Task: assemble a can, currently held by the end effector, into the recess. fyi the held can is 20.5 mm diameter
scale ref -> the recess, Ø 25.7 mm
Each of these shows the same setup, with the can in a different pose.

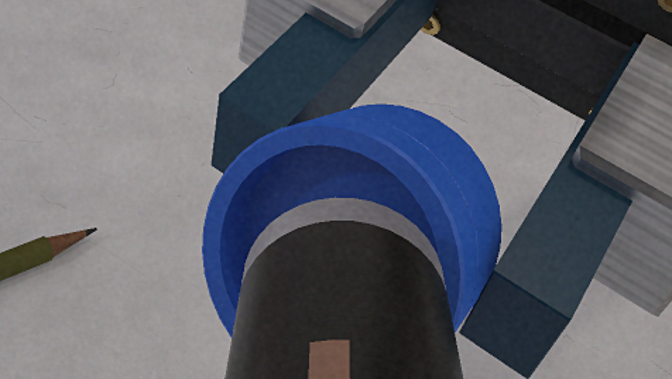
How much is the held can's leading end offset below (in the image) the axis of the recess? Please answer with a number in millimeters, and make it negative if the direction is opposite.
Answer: 0.1
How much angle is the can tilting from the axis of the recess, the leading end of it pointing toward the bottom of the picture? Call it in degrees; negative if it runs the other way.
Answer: -17
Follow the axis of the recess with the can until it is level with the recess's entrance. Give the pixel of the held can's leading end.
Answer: (355, 265)
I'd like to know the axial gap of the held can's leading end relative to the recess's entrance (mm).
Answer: 4.4

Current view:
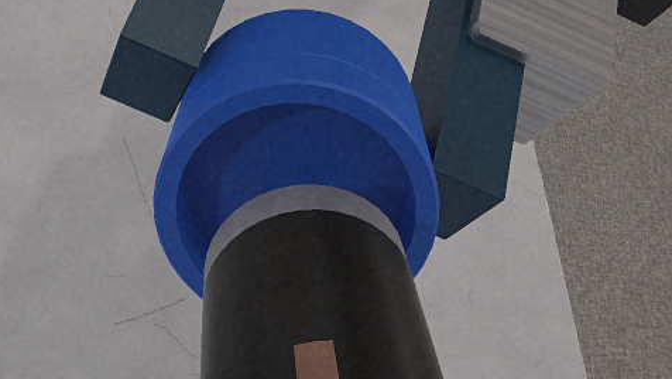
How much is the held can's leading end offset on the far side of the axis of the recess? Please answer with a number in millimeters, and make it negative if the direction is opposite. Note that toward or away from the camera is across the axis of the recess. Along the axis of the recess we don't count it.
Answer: 3.1
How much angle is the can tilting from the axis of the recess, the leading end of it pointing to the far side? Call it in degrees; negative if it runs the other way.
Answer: -3
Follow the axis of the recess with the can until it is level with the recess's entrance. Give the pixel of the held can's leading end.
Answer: (303, 238)
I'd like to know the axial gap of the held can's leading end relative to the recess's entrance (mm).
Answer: 4.1

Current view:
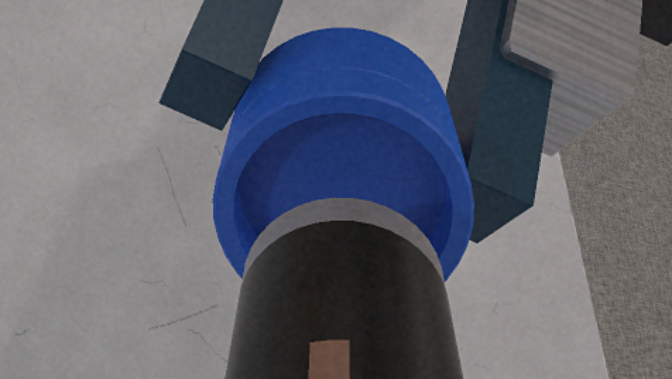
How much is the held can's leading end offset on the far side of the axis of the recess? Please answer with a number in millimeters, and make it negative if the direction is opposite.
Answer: 0.0
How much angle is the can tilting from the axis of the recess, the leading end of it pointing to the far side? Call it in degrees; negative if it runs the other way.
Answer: 0
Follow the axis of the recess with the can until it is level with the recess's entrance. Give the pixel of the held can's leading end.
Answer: (342, 213)
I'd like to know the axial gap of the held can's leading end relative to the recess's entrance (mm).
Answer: 12.9

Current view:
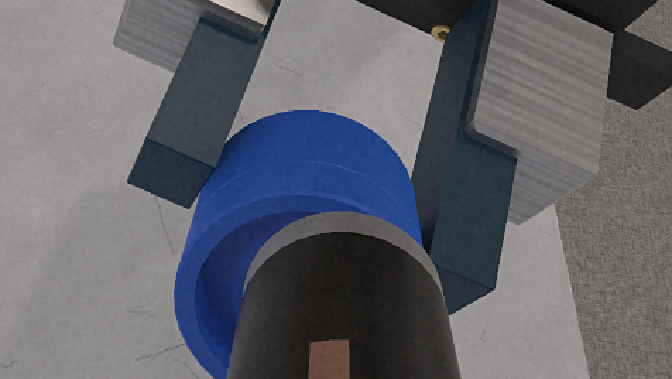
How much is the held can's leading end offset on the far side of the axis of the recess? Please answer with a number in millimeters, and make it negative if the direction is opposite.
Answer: -9.3
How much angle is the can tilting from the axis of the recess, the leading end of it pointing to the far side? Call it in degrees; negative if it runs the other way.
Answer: 4
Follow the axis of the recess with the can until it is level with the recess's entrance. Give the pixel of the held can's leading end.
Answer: (341, 240)
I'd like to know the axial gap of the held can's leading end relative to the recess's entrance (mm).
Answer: 10.4
